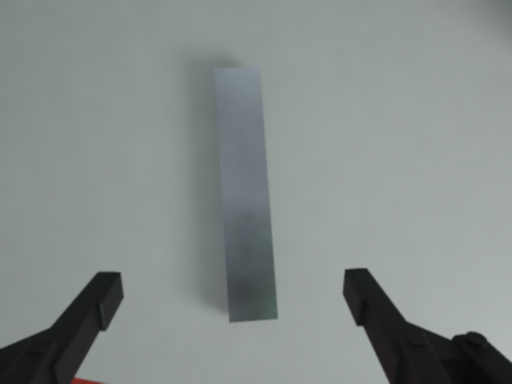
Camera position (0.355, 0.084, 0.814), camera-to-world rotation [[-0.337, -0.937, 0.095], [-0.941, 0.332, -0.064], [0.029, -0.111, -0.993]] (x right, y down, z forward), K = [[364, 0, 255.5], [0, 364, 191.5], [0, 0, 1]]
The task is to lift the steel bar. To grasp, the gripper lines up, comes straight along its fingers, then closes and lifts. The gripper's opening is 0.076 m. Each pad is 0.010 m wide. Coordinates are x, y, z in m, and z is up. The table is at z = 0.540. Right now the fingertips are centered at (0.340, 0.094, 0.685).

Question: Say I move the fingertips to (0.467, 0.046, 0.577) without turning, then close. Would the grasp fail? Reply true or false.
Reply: true

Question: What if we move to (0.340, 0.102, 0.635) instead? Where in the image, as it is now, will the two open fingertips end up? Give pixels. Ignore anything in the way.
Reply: (141, 275) and (300, 273)

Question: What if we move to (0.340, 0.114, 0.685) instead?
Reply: (65, 305) and (288, 301)
